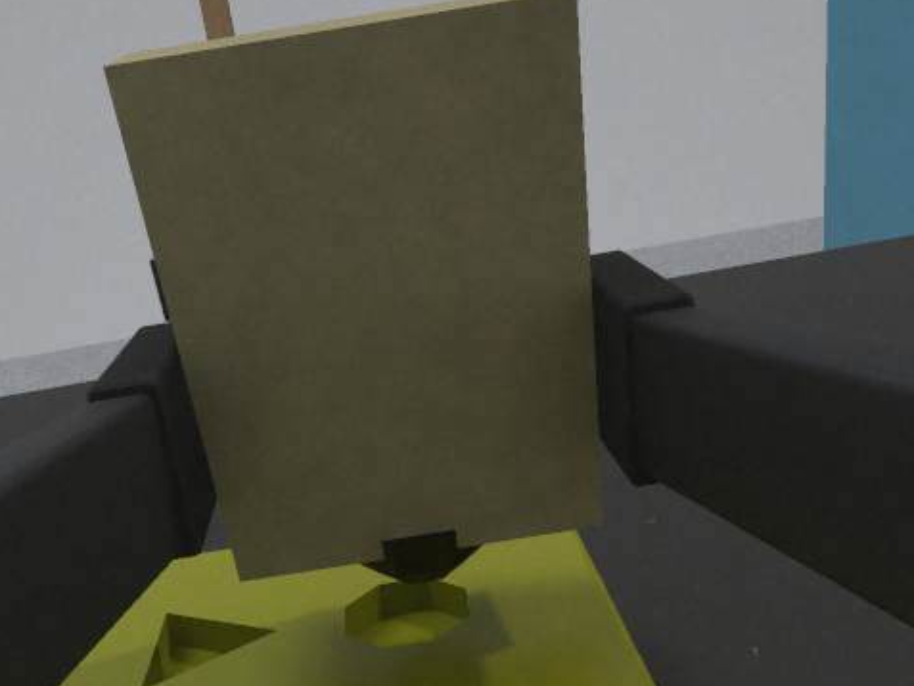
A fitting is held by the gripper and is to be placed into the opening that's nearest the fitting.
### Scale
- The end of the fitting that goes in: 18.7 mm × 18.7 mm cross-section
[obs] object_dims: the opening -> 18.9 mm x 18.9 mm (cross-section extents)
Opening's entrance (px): (406, 610)
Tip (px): (421, 558)
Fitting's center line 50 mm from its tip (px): (368, 218)
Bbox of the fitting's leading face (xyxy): [380, 535, 463, 583]
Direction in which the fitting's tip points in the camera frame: [0.14, 0.87, 0.47]
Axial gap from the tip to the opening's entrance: 9.2 mm
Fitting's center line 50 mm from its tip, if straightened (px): (367, 211)
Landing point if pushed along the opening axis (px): (430, 613)
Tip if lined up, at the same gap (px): (397, 556)
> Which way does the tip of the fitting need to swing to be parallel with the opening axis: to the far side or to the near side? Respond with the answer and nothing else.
Near side
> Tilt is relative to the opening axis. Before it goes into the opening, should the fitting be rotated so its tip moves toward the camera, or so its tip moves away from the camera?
It should be rotated so its tip moves toward the camera.
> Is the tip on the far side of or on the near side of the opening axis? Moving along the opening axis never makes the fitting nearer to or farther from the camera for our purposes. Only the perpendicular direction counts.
Near side
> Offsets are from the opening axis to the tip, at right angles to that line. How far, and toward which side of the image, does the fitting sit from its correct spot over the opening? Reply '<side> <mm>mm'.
right 3.5mm
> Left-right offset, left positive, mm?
-3.5 mm
